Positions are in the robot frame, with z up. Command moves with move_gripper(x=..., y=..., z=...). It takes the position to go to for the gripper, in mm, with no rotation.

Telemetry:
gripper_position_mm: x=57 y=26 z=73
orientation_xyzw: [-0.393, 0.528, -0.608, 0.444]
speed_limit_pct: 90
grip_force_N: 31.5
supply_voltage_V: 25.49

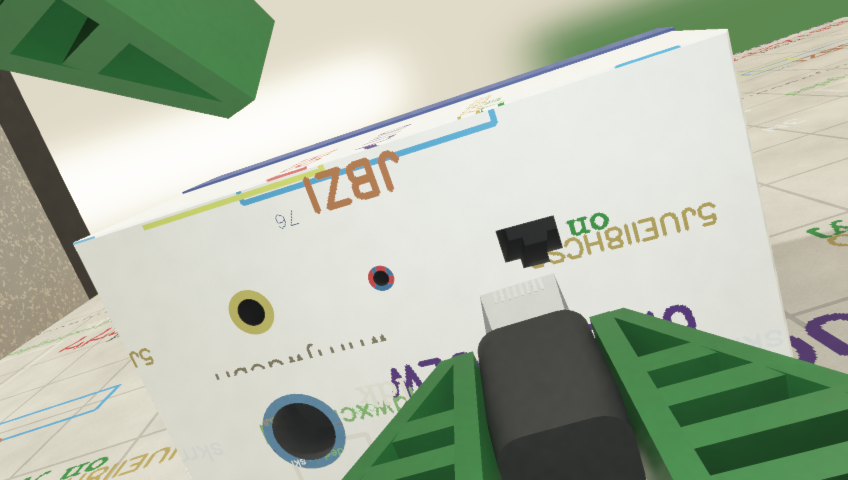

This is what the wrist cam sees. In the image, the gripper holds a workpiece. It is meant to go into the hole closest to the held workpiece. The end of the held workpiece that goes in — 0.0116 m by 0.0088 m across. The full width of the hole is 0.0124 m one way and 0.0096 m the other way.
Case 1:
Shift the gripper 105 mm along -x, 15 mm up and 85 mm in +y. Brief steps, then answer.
Now at x=57 y=26 z=73
Move by x=-105 y=85 z=15
x: 57 - 105 = -48
y: 26 + 85 = 111
z: 73 + 15 = 88
=> move_gripper(x=-48, y=111, z=88)

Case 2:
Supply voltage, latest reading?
25.49 V
